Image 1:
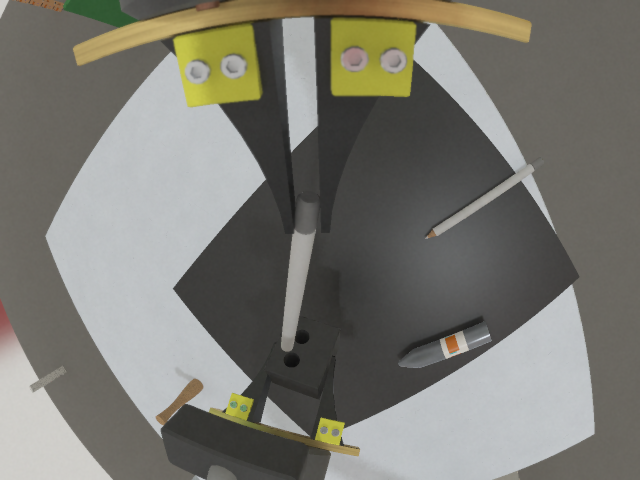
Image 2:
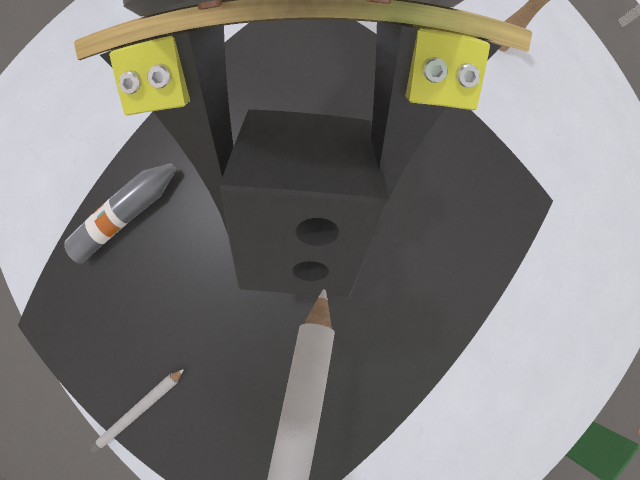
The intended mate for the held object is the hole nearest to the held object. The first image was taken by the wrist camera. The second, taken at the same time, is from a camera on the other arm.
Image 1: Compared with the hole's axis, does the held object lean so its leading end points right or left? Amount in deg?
Left, 9°
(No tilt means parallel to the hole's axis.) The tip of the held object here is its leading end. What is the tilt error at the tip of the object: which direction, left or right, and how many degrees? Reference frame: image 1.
Left, 9°
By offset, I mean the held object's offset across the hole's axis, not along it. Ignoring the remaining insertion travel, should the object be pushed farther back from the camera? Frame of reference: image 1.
No.
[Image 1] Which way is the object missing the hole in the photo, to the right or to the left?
It's missing it to the left.
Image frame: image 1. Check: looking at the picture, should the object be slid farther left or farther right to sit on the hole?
Farther right
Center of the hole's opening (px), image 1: (291, 359)
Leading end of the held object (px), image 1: (286, 351)
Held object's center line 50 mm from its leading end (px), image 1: (291, 318)
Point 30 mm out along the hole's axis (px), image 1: (286, 345)
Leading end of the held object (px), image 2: (324, 290)
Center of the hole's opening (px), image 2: (317, 232)
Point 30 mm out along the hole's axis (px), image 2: (315, 338)
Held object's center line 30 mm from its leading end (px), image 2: (300, 418)
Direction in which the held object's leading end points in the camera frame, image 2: [0.17, -0.80, 0.57]
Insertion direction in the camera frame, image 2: [0.01, -0.78, 0.62]
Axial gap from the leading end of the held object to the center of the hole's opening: 18 mm
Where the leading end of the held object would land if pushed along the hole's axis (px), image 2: (324, 232)
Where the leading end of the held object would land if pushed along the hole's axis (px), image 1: (289, 359)
